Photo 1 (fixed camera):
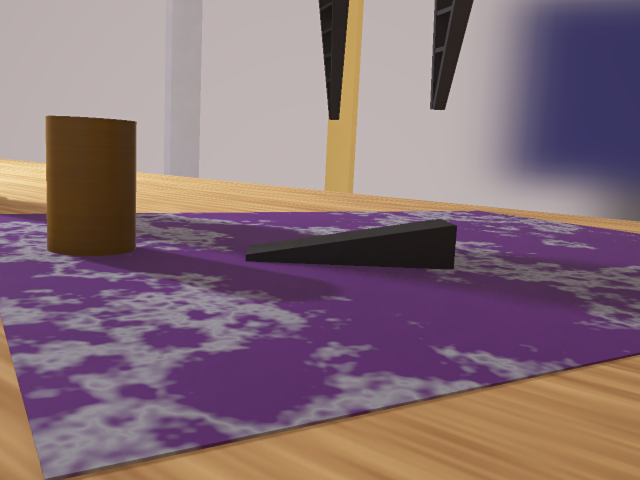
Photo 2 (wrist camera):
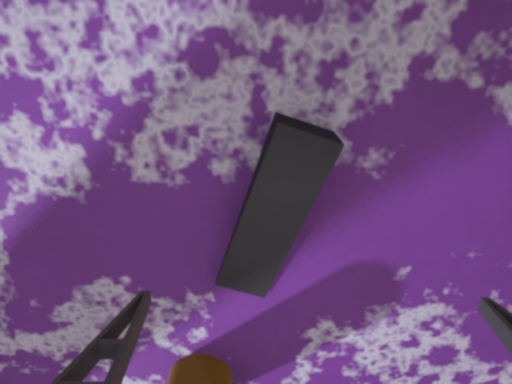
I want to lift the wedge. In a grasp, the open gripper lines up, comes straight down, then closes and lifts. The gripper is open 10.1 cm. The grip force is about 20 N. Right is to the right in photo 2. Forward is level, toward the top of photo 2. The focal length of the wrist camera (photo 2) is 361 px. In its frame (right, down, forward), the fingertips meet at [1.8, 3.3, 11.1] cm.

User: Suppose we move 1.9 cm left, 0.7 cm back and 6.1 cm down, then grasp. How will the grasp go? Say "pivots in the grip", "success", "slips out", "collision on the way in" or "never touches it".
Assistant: success

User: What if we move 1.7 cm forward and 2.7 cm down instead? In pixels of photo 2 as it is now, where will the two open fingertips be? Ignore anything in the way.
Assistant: [165, 209] and [448, 215]
